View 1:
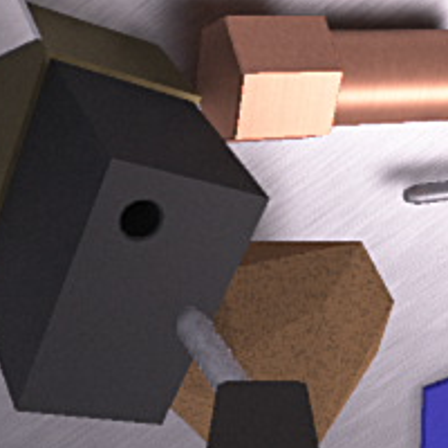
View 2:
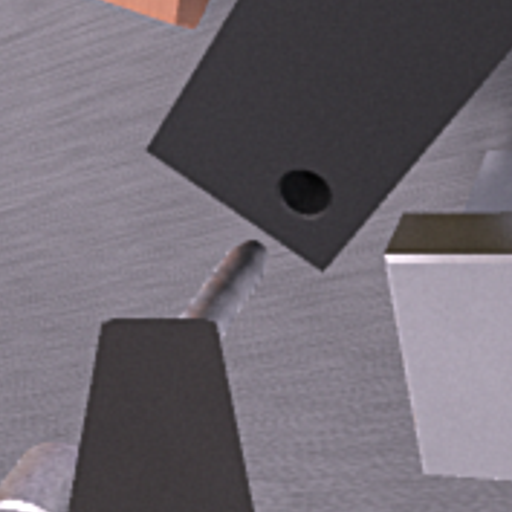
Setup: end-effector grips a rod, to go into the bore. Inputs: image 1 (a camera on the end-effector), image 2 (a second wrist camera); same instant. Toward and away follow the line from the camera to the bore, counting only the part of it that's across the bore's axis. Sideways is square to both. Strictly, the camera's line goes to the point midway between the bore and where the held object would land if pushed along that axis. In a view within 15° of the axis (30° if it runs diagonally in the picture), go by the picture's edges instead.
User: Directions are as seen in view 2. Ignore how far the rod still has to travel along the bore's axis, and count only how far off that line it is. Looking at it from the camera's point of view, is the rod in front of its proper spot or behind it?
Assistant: front
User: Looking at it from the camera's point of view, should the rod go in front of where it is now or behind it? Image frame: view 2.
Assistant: behind
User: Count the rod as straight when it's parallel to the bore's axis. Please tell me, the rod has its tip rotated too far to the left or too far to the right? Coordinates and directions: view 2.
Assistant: Too far to the right.
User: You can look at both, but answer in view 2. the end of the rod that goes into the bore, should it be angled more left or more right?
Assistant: left
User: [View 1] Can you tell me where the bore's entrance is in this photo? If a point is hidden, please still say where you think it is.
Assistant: (141, 220)
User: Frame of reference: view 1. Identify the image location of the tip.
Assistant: (185, 314)
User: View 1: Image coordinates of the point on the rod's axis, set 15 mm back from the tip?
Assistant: (223, 372)
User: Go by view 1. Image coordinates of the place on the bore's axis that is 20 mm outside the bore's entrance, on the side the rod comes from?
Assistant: (180, 285)
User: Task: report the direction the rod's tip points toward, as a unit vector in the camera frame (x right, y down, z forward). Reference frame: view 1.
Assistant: [-0.43, -0.65, 0.63]
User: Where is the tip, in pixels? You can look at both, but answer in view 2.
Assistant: (254, 251)
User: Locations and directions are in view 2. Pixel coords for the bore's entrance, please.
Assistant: (304, 194)
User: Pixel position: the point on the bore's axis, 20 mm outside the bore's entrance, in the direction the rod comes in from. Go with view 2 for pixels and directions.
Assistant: (257, 276)
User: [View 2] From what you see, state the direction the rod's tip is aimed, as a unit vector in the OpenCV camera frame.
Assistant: [0.43, -0.59, 0.69]
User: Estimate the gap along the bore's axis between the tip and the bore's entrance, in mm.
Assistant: 21.3 mm
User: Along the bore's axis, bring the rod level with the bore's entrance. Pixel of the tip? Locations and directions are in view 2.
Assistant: (305, 164)
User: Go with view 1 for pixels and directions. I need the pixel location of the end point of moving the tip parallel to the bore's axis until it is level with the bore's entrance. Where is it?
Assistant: (144, 244)
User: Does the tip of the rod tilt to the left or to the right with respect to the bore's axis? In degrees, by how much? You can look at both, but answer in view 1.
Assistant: Left, 2 degrees
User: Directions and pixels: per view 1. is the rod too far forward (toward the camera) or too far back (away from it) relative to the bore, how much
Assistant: too far back, 4.7 mm
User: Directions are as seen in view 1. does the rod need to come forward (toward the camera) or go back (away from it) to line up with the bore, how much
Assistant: forward, 4.7 mm
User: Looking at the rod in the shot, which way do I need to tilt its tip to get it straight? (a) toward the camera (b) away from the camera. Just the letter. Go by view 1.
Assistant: b
